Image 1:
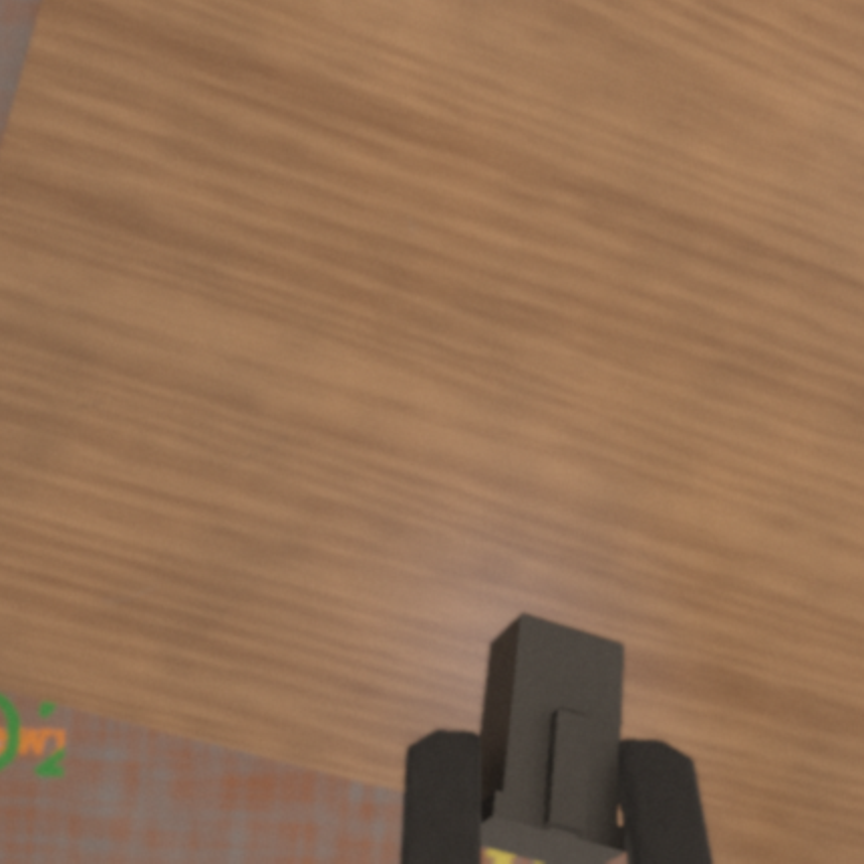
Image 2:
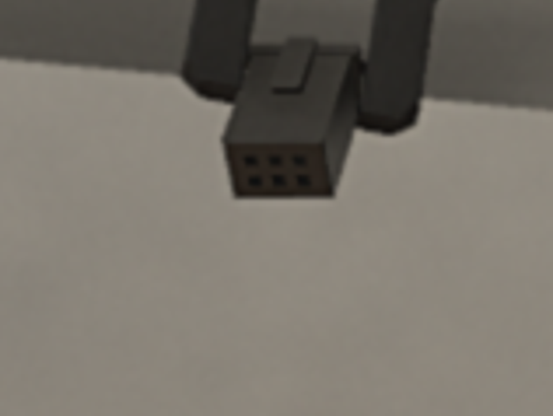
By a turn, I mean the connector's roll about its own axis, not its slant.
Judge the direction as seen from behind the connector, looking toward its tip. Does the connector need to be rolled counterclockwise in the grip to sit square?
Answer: yes
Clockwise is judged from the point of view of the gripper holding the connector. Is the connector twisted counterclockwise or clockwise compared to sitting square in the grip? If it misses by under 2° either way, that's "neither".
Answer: clockwise
